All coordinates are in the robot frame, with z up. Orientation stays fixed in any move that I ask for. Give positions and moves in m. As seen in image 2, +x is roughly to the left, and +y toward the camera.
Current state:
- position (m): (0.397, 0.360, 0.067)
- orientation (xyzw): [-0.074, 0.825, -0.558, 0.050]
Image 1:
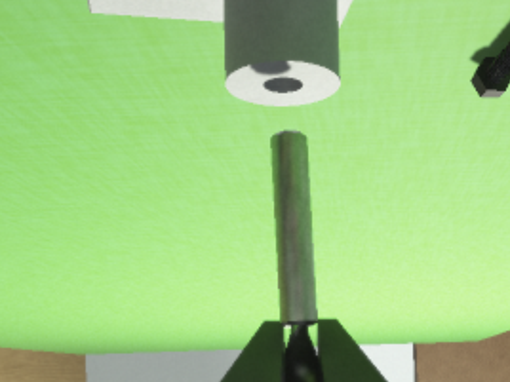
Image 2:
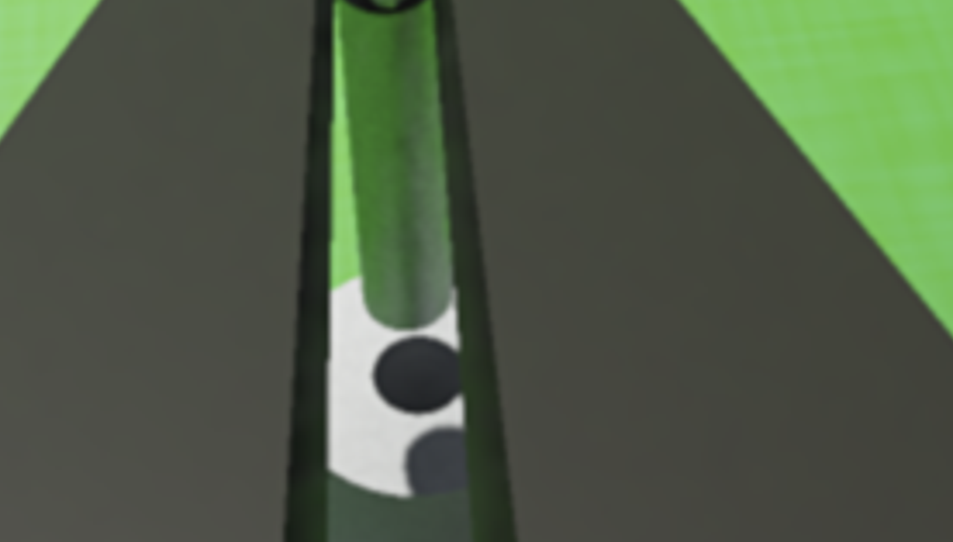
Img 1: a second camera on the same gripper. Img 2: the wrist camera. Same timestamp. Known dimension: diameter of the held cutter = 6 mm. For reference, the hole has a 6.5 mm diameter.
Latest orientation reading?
[-0.074, 0.825, -0.558, 0.050]
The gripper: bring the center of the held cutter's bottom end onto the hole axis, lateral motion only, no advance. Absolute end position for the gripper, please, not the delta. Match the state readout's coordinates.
(0.396, 0.360, 0.067)
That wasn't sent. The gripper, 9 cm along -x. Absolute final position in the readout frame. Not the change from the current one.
(0.307, 0.360, 0.067)
